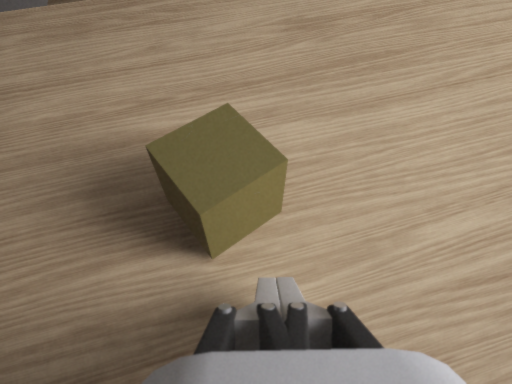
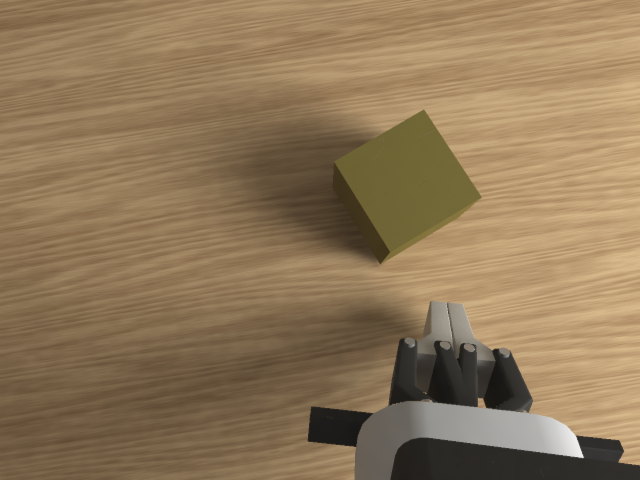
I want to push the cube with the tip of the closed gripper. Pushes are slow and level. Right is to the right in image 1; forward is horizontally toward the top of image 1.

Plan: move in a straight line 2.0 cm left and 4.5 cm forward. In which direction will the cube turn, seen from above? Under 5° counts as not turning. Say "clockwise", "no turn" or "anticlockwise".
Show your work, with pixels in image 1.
The push goes from (275, 301) to (234, 214).
In image 1, it goes mostly up.
The center of mass is at (220, 181). Projected to the push's height, it's at (221, 192).
The push's line passes through the center of mass.
Pushing up, through the center of mass, slides it with almost no turn.
Answer: no turn
